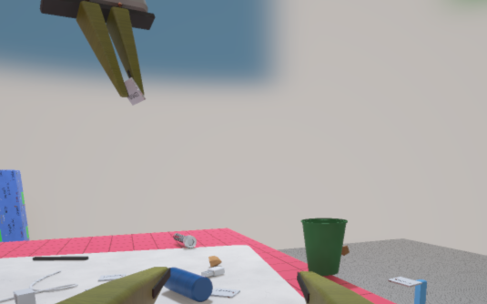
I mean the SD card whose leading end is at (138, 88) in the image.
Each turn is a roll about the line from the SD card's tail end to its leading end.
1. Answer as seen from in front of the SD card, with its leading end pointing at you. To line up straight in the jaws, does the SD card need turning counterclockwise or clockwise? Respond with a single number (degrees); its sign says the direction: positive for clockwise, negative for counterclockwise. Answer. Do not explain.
28.5
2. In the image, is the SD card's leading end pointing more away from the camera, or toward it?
toward
